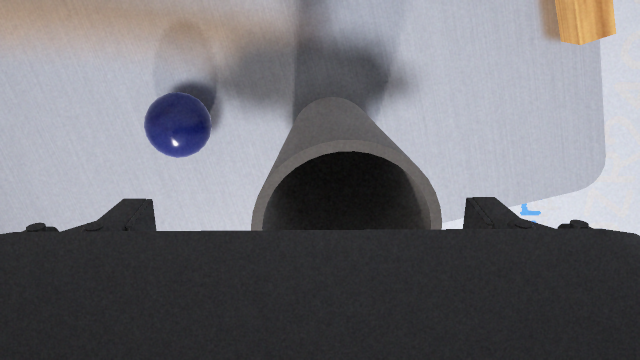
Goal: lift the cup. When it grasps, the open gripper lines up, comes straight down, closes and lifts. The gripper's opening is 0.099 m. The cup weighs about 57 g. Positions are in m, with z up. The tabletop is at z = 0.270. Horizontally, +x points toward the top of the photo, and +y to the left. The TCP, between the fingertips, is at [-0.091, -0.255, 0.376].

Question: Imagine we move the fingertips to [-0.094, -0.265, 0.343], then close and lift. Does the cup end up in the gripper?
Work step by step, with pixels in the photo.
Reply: Open fingertips: [208, 188] and [464, 187]
Their height above the table: 0.073 m
Way in: clear.
The fingers overlap it by 0.038 m from their tips.
Width at the pads: 0.056 m
Once gripped, the pads press on it head-on.
Weight: about 57 g
Center of mass: [337, 171], 0.002 m horizontally from the middle of where it's gripped
The pads can hold that.
Answer: Yes.

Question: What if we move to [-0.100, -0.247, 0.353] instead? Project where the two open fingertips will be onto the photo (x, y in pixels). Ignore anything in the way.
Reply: [155, 212] and [423, 210]

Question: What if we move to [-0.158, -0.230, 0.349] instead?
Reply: [134, 335] and [371, 333]

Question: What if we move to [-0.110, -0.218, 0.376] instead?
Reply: [51, 269] and [350, 267]

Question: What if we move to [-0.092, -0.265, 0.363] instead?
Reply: [196, 201] and [482, 200]
